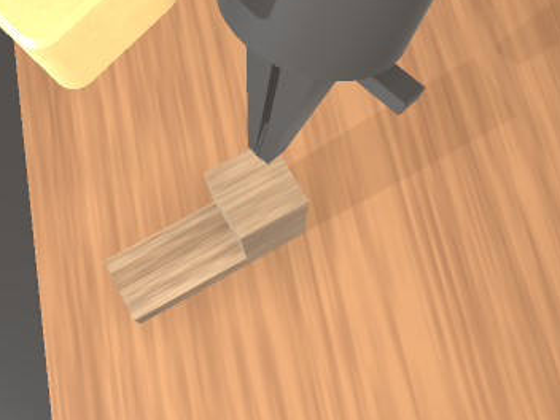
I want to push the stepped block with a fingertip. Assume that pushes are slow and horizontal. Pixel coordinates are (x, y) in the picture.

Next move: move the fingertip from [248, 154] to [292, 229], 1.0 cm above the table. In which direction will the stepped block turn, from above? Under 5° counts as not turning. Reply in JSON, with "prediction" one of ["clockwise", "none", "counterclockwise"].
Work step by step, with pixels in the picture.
In the picture, it goes mostly down.
The center of mass is at [231, 224]. Projected to the push's height, it's at [233, 230].
The push's line passes right of the center of mass.
Pushing down, right of the center of mass, turns it clockwise.
Answer: {"prediction": "clockwise"}
